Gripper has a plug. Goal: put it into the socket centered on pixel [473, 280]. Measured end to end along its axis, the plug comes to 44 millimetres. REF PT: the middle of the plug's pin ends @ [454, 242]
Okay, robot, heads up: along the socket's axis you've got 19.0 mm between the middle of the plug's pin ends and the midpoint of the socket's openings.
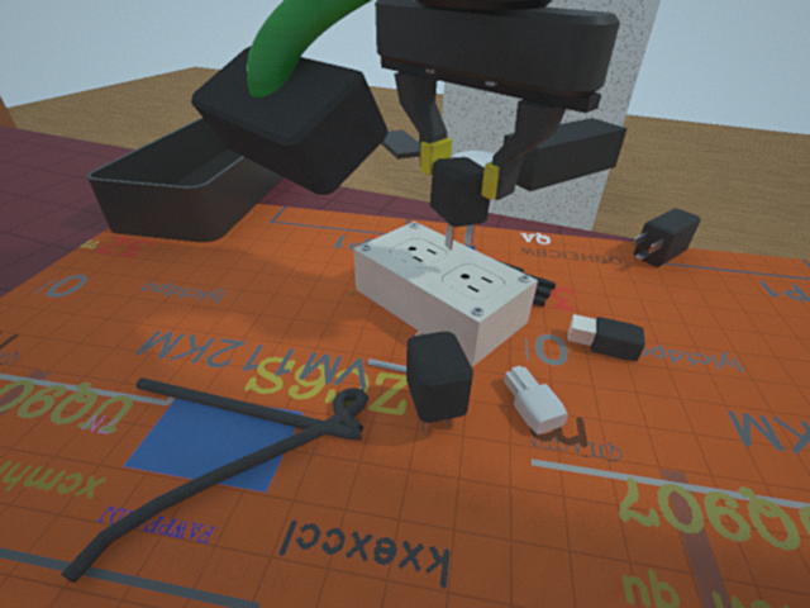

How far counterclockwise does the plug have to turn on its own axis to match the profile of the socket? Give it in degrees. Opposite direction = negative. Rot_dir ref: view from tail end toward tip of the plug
22
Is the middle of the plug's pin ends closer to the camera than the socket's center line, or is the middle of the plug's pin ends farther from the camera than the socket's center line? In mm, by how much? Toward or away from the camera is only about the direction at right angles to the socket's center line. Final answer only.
Farther, 8 mm
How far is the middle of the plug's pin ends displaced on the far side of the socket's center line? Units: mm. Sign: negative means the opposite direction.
8
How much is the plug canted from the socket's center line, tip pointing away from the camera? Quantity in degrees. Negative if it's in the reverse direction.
-2
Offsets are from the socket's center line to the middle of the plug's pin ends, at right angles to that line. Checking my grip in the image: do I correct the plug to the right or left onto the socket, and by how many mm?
Right, 13 mm
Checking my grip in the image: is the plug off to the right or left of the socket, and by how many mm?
Left, 13 mm
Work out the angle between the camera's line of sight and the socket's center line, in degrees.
56°
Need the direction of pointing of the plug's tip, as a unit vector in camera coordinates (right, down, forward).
[-0.05, 0.81, 0.58]
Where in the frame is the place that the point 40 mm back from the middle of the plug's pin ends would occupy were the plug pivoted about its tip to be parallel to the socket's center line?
[460, 174]
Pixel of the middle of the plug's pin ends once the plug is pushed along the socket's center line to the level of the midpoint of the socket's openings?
[451, 270]
